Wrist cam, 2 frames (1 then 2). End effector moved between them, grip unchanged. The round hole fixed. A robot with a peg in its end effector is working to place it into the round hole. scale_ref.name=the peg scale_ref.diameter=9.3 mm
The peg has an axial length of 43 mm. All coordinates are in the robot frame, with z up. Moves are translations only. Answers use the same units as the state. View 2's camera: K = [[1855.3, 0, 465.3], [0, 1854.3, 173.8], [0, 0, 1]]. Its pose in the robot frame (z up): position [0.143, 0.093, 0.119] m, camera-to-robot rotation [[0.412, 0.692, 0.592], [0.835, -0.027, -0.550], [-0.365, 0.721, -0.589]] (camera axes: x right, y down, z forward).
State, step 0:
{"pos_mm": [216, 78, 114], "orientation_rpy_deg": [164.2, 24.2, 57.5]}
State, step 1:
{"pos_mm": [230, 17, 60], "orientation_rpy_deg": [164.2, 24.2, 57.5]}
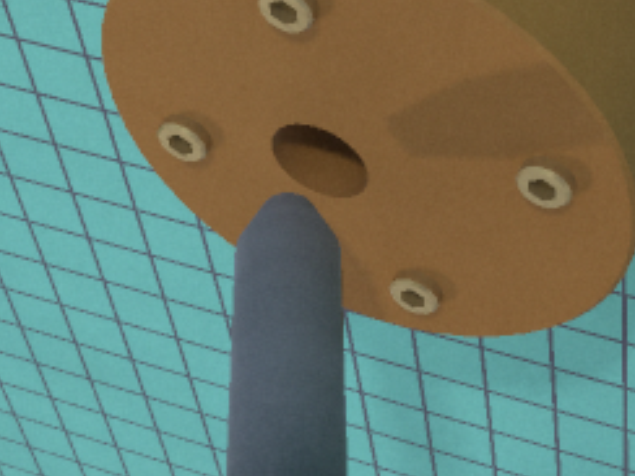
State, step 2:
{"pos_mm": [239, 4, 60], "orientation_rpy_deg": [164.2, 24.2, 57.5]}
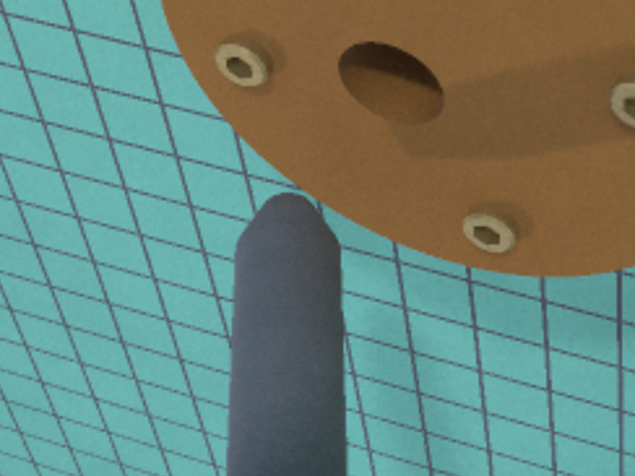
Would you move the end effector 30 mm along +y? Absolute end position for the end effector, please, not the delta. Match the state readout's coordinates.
[239, 34, 60]
